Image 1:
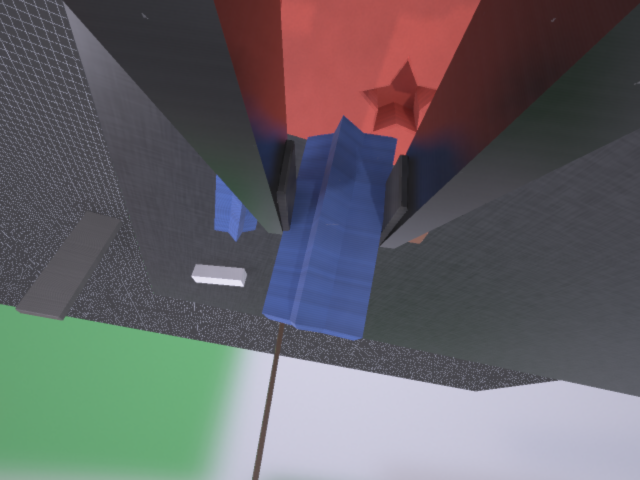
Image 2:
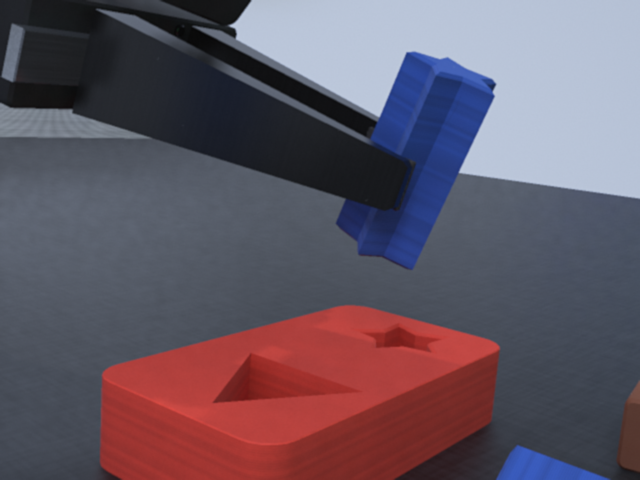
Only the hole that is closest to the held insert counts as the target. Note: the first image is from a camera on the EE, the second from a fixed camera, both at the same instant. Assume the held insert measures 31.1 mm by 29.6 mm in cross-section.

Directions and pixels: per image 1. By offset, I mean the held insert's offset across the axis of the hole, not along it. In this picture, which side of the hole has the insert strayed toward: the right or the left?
It has strayed toward the left.

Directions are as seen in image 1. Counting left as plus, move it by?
-18 mm

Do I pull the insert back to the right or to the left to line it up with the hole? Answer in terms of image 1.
right

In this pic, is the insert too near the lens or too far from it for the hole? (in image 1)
Too near

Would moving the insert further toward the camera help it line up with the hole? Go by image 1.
No

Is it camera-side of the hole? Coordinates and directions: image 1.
Yes.

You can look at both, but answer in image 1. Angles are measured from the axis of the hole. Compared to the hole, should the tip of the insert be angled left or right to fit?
Left.

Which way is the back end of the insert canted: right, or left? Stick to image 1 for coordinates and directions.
It's canted left.

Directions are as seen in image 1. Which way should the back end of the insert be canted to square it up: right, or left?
It should be canted right.

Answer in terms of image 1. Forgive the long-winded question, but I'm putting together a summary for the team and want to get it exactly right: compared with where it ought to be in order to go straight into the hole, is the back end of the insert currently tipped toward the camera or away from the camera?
Away

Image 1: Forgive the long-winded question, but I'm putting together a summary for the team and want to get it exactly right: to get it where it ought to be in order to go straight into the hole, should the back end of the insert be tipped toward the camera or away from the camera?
Toward

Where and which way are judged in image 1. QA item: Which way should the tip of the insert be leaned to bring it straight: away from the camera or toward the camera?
The tip should be leaned 19° away from the camera.

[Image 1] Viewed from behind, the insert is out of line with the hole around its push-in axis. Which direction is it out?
Counterclockwise

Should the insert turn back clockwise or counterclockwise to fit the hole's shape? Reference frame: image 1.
clockwise
